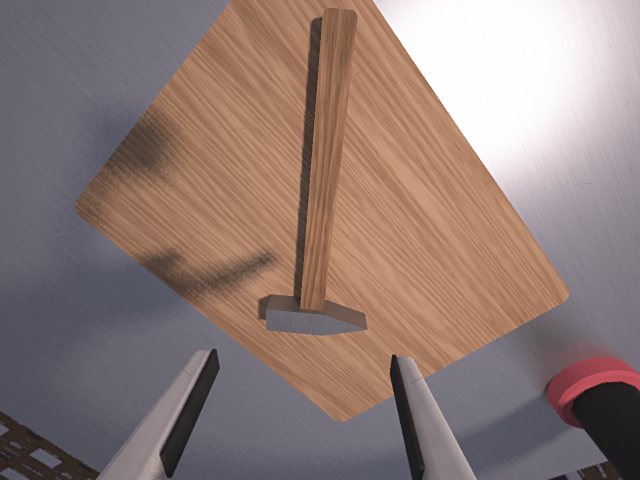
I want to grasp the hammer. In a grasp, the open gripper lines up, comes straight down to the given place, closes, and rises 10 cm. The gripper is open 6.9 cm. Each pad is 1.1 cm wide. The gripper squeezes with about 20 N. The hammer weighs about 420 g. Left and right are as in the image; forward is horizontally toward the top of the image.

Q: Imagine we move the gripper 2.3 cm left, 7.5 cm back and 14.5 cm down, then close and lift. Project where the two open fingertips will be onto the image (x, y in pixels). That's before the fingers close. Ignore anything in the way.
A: [259, 300] and [331, 301]

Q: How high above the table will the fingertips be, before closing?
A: 1.4 cm

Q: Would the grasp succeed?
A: Yes
